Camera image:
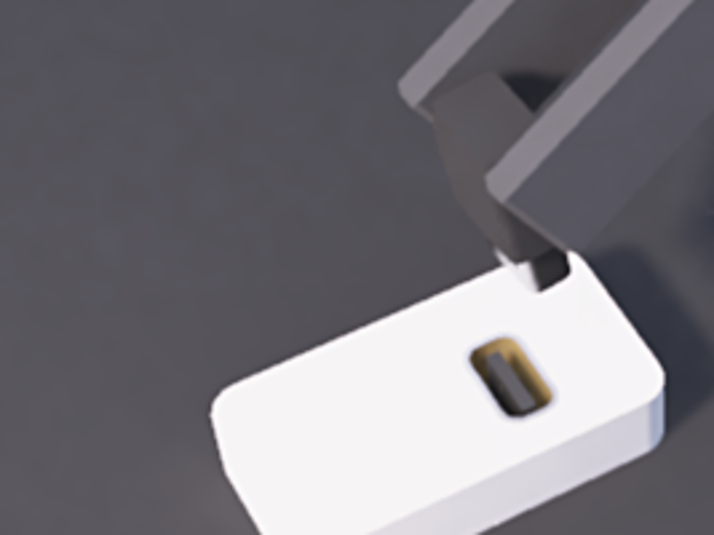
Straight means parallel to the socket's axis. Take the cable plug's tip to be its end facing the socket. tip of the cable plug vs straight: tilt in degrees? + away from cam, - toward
-2°
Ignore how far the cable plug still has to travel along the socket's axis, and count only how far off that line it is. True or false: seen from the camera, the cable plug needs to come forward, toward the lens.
True
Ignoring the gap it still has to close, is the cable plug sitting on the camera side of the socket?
No
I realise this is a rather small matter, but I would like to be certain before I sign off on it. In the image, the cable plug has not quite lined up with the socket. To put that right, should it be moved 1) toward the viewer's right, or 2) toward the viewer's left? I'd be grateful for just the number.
2
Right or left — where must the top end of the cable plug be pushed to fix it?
It must be pushed to the right.
